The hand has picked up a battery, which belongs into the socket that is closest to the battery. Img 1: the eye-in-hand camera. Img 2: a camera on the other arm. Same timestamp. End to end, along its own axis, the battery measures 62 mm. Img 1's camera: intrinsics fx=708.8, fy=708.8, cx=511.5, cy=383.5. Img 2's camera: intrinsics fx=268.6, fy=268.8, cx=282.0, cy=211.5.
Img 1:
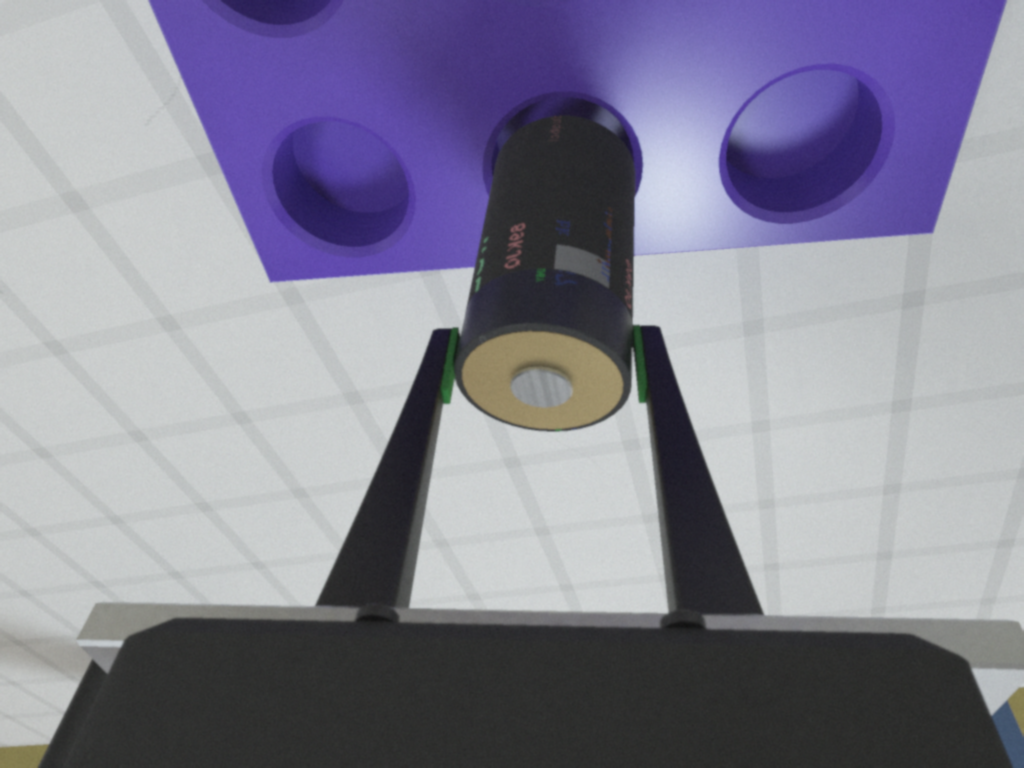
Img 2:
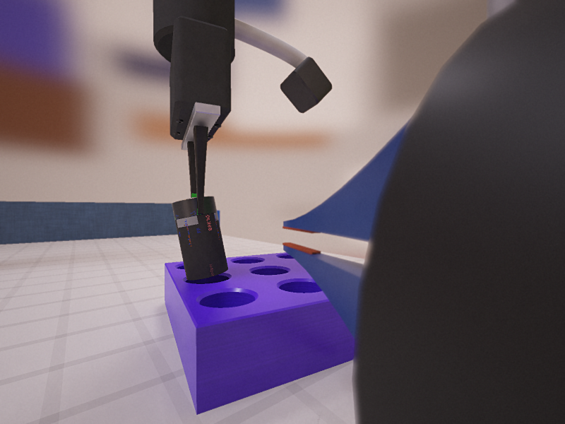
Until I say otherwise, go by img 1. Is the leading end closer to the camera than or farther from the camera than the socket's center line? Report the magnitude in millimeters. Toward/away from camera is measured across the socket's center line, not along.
closer, 0.1 mm
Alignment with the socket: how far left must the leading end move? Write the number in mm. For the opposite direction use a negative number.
+0.6
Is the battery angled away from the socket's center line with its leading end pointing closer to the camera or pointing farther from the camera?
closer
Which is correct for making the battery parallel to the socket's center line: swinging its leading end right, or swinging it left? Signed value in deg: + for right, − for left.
-3.7
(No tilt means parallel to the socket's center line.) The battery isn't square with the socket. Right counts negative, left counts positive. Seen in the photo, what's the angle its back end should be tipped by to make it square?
-3.7°
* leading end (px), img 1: (564, 177)
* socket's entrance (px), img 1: (562, 172)
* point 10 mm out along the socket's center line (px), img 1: (561, 192)
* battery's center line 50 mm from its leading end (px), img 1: (546, 339)
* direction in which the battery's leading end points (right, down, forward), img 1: [0.11, -0.80, 0.59]
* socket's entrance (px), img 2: (207, 277)
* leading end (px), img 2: (208, 273)
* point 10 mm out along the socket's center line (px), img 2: (207, 265)
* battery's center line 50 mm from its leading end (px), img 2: (195, 213)
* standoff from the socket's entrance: 3.0 mm
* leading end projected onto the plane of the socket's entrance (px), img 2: (208, 277)
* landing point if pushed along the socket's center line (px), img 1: (564, 171)
